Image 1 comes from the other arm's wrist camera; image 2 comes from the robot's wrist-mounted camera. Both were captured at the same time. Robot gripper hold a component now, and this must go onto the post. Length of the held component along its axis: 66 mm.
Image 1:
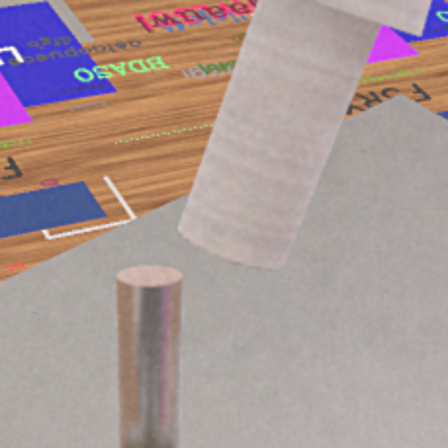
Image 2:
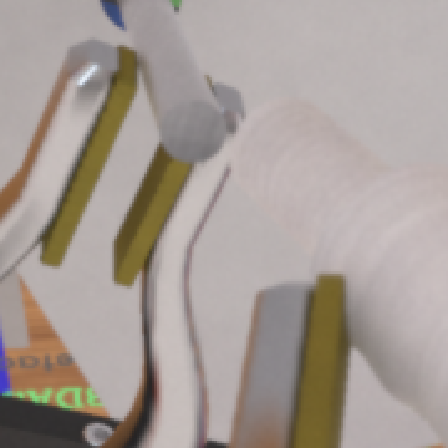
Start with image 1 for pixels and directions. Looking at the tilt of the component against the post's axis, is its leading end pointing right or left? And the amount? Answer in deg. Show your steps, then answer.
Leading end at [229, 248]
10 mm back along its center line: [270, 142]
If it were straight, that would be at [234, 136]
The difference has a component of 36.4 px right
At about 11.52 px/mm, that's 36.4 / 11.52 = 3.2 mm
Its rear end leans asin(3.2 / 10) = 19° that way, so its leading end points left
Answer: 19 degrees left

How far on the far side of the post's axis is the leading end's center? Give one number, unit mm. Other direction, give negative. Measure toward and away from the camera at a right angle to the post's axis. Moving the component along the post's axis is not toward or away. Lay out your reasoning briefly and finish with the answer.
Image 1: leading end at [229, 248], post at [149, 275]
Image 2: leading end at [279, 146], post at [193, 131]
Let g be the gap along the axis, d the offset away from image 1's camera, and s the offset to the right in image 1
s ≈ 7.3 mm
In image 1 it looks 2.4 mm out along the axis: 0.95 g + 0.3 d - 0.01 s = 2.4
In image 2 it looks 3.9 mm out along the axis: 0.33 g - 0.66 d + 0.67 s = 3.9
Solving: g = 1.8 mm, d = 2.4 mm
Answer: +2.4
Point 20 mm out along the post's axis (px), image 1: [150, 42]
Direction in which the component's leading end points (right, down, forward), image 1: [-0.29, 0.84, 0.45]
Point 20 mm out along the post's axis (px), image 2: [224, 211]
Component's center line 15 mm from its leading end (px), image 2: [359, 219]
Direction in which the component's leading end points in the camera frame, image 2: [-0.56, -0.49, 0.67]
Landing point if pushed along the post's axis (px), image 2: [275, 140]
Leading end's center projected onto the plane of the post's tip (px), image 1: [229, 267]
